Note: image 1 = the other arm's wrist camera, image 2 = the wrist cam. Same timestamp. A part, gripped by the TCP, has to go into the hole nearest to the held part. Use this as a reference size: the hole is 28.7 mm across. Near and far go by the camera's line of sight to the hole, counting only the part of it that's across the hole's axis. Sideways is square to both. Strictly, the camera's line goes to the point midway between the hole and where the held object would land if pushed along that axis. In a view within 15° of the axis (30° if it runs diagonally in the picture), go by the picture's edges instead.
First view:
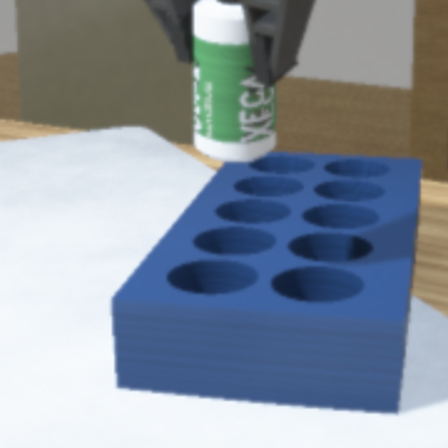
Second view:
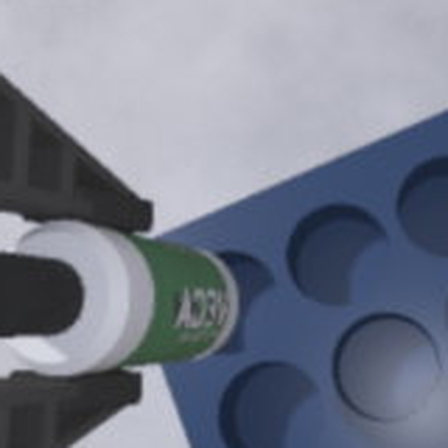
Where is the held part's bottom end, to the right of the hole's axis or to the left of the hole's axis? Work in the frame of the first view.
right
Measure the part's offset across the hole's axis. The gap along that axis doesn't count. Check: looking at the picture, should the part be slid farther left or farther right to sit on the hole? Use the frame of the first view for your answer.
Farther left
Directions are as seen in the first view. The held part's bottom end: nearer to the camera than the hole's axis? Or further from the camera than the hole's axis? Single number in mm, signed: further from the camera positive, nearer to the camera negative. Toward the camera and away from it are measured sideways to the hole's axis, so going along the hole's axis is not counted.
-1
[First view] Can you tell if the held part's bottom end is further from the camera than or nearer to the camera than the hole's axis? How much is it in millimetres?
nearer, 1 mm
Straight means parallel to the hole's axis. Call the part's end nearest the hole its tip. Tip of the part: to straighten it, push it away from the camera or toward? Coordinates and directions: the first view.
Toward
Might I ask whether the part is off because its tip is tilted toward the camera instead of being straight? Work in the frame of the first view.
No
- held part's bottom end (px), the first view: (235, 148)
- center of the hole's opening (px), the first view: (212, 276)
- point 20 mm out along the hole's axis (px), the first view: (211, 215)
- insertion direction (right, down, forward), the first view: [0.01, 0.95, 0.31]
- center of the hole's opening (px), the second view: (227, 302)
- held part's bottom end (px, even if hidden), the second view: (189, 304)
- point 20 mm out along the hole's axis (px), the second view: (204, 290)
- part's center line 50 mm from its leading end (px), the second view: (29, 296)
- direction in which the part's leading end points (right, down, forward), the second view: [0.22, 0.06, 0.97]
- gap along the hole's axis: 41 mm
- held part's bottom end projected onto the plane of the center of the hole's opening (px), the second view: (240, 325)
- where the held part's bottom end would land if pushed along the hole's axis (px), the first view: (236, 276)
